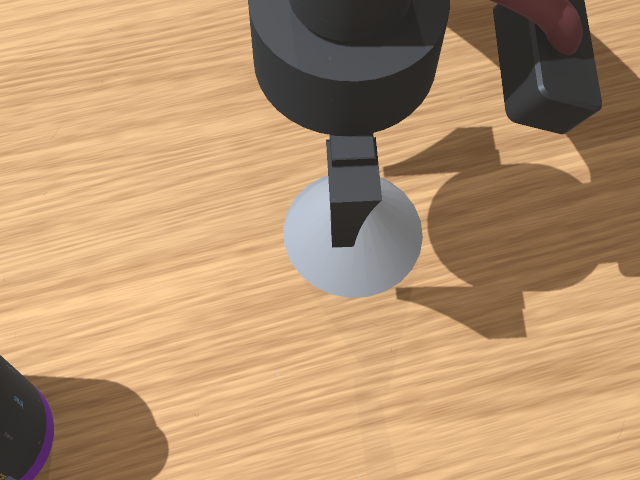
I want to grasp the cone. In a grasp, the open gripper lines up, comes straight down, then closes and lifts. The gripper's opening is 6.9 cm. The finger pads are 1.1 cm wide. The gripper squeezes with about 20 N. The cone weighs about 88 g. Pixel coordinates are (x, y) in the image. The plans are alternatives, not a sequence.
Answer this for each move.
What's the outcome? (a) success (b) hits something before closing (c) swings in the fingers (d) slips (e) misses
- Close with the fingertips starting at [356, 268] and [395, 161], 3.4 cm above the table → d
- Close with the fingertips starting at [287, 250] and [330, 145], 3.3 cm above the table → e
